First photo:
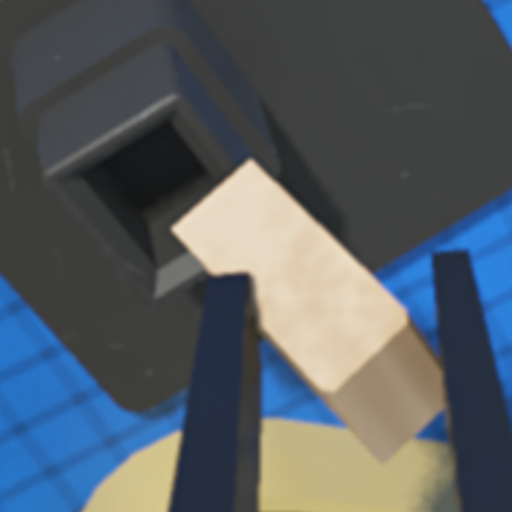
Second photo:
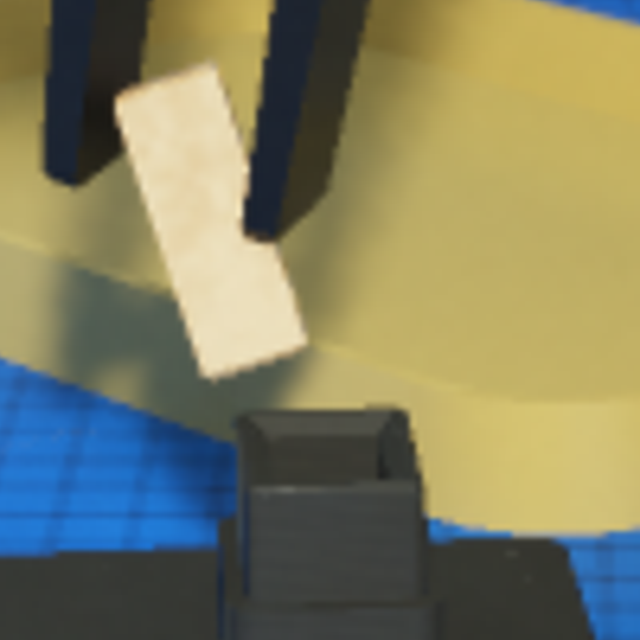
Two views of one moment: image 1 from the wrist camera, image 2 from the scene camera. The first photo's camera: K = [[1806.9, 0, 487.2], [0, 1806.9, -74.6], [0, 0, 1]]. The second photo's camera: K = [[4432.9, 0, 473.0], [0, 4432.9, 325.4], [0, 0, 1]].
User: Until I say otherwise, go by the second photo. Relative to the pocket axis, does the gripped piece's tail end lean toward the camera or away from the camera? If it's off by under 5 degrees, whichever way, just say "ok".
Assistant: away

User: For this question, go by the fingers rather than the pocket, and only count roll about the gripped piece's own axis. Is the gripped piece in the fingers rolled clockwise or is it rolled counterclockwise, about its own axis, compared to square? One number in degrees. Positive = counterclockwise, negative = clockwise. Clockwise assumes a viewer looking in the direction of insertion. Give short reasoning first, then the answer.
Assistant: Across its tip, its midline runs from (214, 371) to (301, 343)
Square in the fingers, that would run from (217, 369) to (298, 346)
So it's rolled about 21° counterclockwise
Answer: 21

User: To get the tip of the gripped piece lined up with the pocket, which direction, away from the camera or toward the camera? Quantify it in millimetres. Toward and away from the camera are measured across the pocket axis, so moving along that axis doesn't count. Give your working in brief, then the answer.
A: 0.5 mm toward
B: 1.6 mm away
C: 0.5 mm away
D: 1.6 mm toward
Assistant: The second photo: tip at (257, 357), pocket at (327, 446)
The first photo: tip at (239, 230), pocket at (165, 205)
Let g be the gap along the axis, d the offset away from the second photo's camera, and s the offset to the right in the second photo
s ≈ -6.9 mm
In the second photo it looks 9.0 mm out along the axis: 0.94 g + 0.35 d = 9.0
In the first photo it looks 4.4 mm out along the axis: 0.56 g + 0.78 d + 0.27 s = 4.4
Solving: g = 9.0 mm, d = 1.6 mm
Answer: D

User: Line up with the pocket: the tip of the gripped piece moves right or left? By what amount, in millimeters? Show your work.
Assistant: Tip at (257, 357), pocket at (327, 446)
Gap along the axis ≈ 9.0 mm
Pushed straight in, it lands at (259, 441)
Its miss has a component of 68.6 px left
Scale that way ≈ 9.92 px/mm
Offset = 68.6 / 9.92 = 6.9 mm
Answer: right, 6.9 mm

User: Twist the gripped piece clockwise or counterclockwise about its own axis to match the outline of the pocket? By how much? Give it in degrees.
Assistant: counterclockwise, 1 degree

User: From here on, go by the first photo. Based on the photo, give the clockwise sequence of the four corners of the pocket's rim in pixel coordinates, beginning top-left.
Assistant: (79, 182), (170, 127), (246, 227), (160, 280)

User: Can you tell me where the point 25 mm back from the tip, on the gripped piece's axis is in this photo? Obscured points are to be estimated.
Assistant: (370, 366)

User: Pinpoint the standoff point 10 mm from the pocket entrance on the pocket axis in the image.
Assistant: (176, 257)

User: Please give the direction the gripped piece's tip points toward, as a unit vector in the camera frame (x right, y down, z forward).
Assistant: [-0.60, -0.41, 0.68]

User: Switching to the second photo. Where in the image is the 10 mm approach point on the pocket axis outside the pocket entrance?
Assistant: (326, 352)

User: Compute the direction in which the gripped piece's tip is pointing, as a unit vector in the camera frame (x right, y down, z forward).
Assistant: [0.31, 0.94, 0.11]

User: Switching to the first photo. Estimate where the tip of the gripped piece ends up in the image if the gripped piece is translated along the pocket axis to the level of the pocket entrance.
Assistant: (227, 185)

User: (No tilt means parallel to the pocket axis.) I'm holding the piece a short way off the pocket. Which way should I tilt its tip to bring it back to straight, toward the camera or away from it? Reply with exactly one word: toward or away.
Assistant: away

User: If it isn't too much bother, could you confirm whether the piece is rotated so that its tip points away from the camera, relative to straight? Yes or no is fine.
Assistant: No

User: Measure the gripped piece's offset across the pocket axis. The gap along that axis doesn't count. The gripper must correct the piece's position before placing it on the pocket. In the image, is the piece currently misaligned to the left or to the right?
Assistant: To the right

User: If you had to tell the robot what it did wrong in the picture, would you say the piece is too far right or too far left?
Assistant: I'd say it's too far right.
